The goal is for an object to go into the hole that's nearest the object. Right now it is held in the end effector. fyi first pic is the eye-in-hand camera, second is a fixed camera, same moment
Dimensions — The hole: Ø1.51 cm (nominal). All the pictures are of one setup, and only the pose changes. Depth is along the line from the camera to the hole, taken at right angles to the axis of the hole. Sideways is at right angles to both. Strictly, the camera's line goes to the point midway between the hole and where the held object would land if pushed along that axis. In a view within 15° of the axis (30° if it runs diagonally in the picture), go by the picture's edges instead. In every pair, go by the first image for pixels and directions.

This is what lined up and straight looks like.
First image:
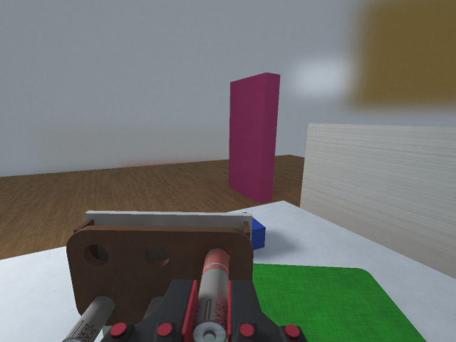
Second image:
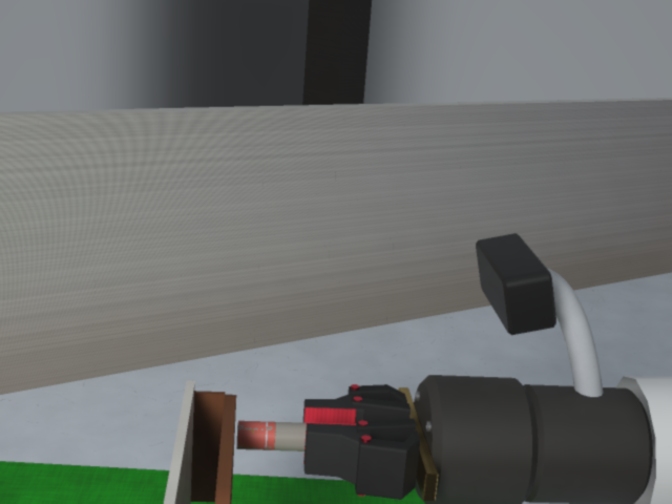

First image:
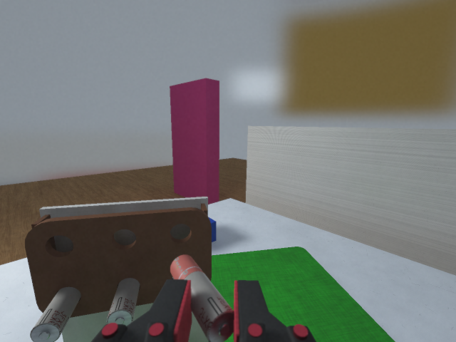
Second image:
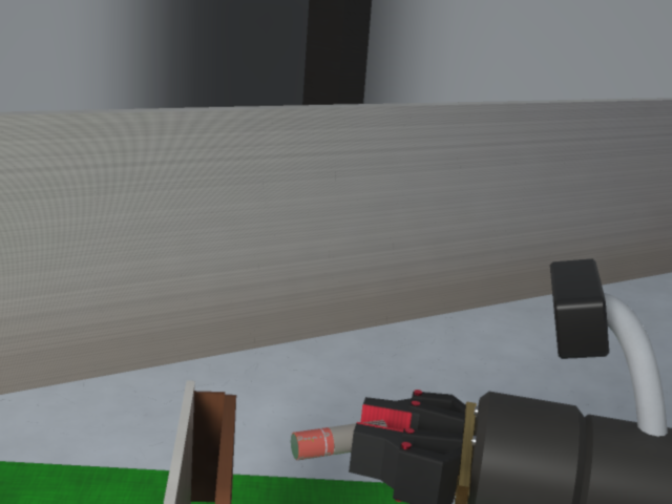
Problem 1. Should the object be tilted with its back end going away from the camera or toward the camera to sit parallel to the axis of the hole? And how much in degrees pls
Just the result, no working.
away, 1°

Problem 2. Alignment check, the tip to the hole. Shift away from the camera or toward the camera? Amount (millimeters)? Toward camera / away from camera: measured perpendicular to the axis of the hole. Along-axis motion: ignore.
toward, 5 mm

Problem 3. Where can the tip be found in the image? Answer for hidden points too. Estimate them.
(181, 265)

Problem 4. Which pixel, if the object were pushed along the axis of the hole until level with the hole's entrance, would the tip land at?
(180, 240)

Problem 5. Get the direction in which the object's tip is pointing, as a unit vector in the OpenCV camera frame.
[-0.53, -0.16, 0.83]

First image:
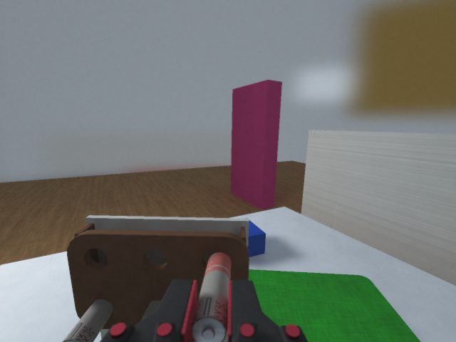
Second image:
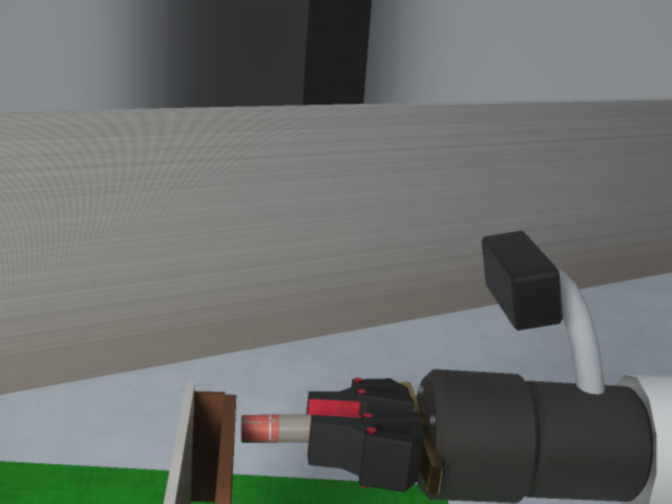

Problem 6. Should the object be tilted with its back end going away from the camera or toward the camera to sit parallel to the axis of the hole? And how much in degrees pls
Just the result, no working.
away, 3°

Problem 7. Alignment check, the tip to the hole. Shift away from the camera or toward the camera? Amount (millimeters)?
away, 2 mm

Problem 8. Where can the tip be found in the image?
(219, 262)

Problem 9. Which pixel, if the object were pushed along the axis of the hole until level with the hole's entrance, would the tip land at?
(220, 259)

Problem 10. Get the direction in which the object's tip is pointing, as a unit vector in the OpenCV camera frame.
[0.03, -0.16, 0.99]

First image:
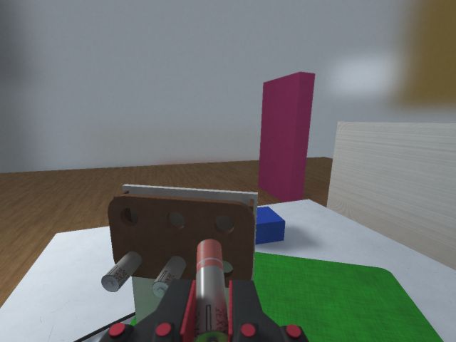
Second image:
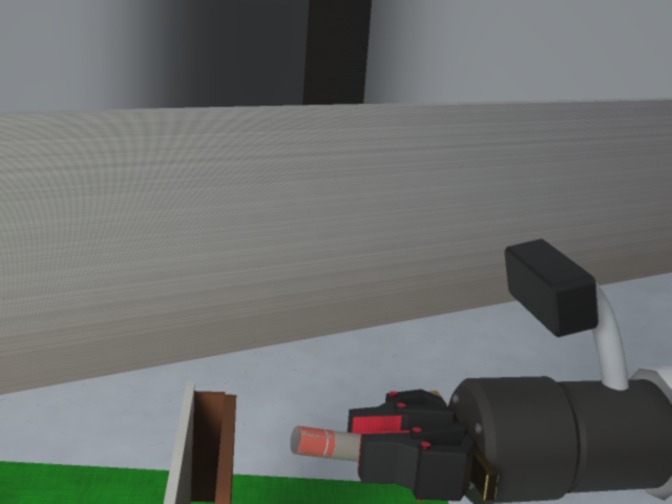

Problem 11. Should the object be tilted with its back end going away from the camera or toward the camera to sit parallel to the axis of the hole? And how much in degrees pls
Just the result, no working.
toward, 8°

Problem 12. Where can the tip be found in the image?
(209, 247)

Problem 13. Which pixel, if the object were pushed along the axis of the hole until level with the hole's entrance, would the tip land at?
(219, 224)

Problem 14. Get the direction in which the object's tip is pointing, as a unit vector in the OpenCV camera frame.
[-0.12, -0.46, 0.88]

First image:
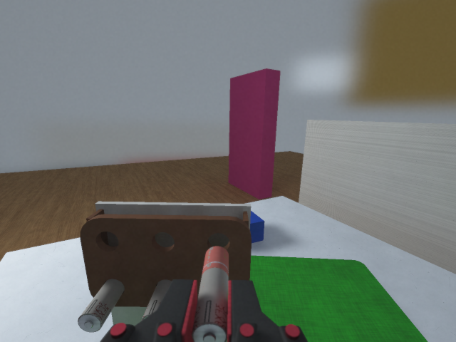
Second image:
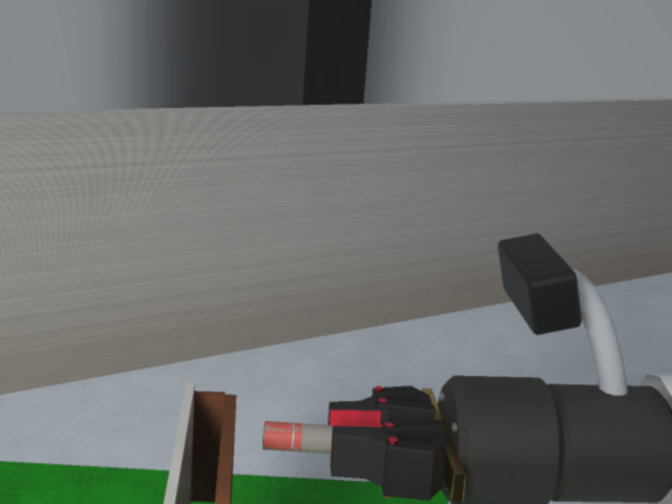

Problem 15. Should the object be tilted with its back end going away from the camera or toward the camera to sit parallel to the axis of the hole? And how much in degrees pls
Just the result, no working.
toward, 2°

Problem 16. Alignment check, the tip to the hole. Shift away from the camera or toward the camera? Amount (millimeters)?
0 mm

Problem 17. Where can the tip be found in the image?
(217, 255)

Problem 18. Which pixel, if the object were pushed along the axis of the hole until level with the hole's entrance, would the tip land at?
(218, 242)

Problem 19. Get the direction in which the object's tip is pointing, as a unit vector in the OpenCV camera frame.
[-0.01, -0.29, 0.96]
